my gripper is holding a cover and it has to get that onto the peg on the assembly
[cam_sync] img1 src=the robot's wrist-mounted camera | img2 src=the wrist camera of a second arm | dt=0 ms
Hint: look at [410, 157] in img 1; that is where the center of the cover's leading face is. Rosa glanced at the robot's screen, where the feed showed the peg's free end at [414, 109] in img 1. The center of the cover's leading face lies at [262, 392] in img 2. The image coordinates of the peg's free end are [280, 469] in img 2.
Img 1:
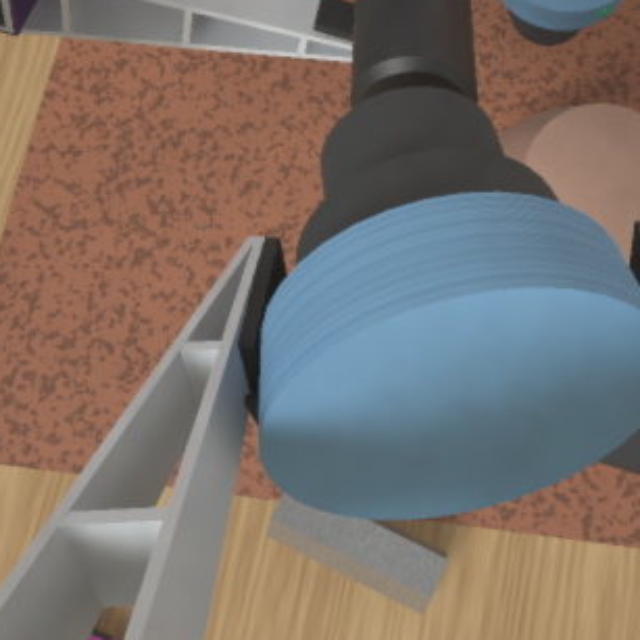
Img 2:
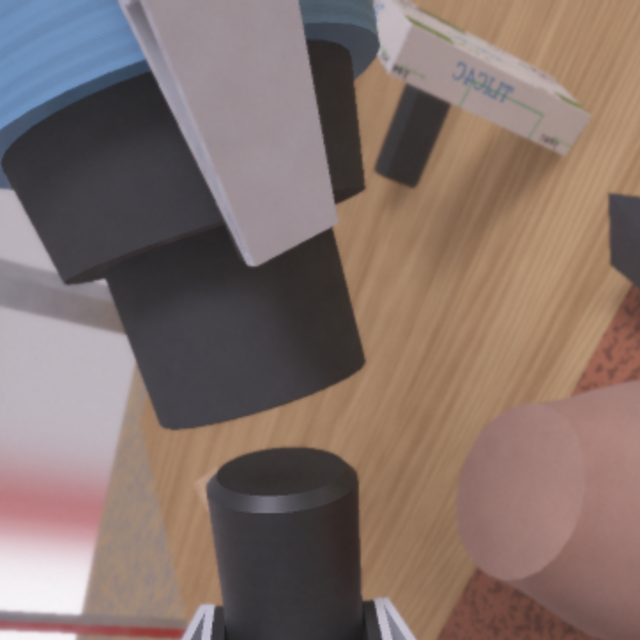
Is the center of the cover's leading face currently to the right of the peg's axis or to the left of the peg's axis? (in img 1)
Left
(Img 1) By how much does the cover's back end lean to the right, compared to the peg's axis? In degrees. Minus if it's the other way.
+9
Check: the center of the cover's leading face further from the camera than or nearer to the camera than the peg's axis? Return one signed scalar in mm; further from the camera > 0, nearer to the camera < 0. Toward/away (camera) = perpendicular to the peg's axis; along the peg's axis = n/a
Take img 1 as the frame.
-2.2
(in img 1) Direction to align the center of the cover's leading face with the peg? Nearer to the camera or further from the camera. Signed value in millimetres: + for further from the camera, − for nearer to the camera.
+2.2
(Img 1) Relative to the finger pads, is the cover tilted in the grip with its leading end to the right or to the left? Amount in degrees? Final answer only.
10 degrees left
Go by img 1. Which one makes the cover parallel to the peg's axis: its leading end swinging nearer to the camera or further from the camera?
Nearer
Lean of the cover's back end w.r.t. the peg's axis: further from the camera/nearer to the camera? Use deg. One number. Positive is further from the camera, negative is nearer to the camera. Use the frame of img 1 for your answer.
-10
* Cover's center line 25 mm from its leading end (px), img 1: [434, 257]
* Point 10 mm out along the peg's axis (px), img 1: [414, 148]
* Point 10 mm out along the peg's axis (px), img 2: [275, 411]
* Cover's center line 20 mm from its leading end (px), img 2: [221, 260]
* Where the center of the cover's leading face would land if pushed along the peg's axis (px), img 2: [270, 473]
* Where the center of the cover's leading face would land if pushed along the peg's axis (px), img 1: [410, 102]
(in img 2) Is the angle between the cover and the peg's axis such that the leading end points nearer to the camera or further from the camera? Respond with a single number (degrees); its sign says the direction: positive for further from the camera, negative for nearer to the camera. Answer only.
-6
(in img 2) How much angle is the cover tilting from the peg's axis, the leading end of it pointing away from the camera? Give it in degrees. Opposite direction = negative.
-6
